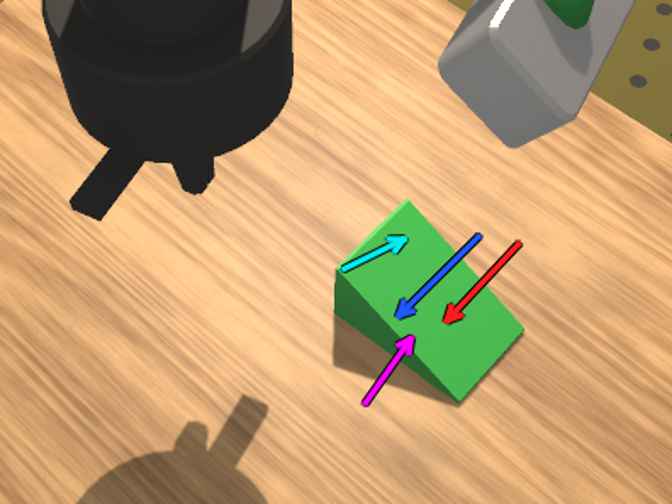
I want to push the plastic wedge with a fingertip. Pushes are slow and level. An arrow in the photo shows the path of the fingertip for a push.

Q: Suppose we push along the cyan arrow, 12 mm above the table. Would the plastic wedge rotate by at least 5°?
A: Yes
